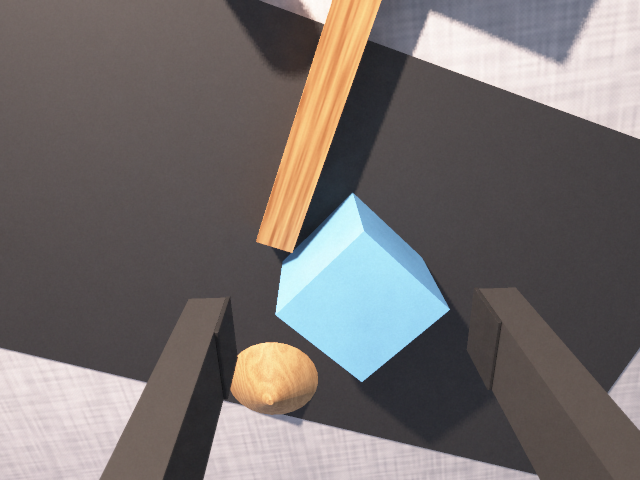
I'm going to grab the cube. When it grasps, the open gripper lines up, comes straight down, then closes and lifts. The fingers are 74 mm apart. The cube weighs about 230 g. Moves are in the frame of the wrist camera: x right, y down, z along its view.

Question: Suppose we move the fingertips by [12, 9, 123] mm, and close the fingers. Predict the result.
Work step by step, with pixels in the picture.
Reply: Open fingertips: [294, 302] and [420, 297]
Their height above the table: 33 mm
Way in: a finger hits the cube at [435, 308].
Answer: A finger hits the cube on the way in.
